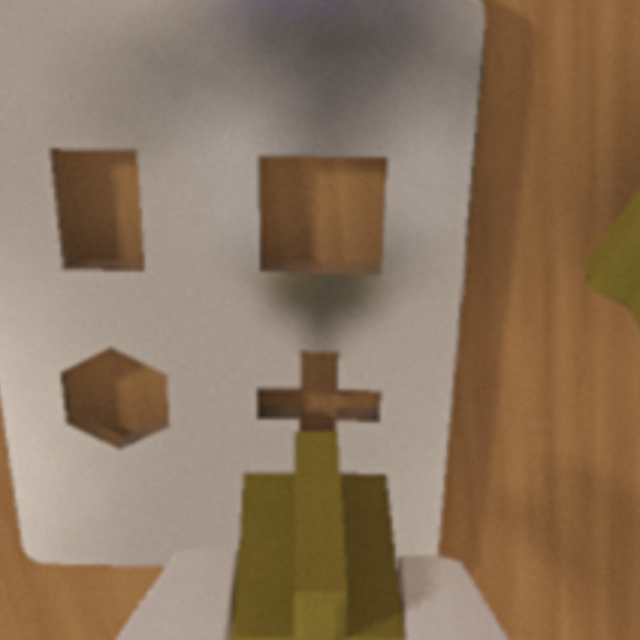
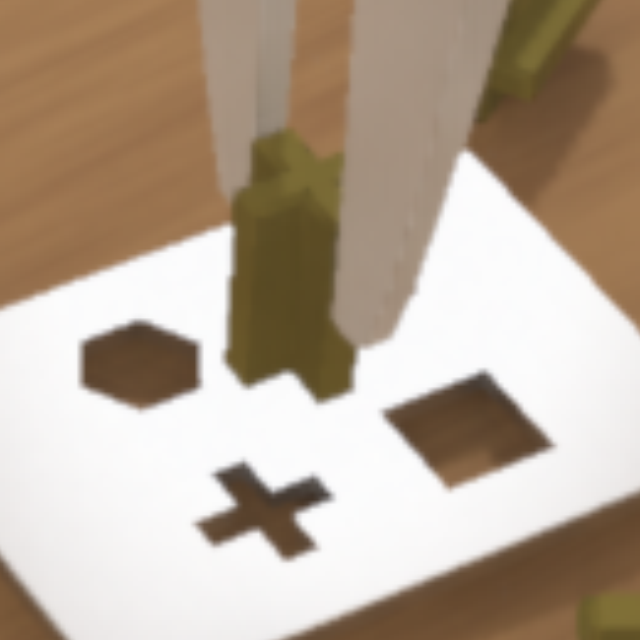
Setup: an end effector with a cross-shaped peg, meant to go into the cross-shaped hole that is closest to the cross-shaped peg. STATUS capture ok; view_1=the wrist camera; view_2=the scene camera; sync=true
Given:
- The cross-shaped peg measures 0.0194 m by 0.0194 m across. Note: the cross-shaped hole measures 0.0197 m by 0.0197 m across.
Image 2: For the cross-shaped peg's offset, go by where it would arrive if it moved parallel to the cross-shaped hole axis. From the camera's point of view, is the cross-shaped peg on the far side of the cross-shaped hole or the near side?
The far side
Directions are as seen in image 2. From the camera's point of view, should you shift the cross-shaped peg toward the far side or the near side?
The near side
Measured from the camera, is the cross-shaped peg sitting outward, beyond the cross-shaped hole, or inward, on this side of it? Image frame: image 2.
Outward
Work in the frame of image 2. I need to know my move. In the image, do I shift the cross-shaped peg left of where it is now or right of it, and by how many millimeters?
Left of it, 3.0 mm
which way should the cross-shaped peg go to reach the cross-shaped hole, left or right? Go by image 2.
left
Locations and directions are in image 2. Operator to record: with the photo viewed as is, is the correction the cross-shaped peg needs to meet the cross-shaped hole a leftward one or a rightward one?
Leftward
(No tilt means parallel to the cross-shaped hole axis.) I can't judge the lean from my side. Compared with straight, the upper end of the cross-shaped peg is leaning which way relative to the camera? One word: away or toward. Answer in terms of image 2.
toward
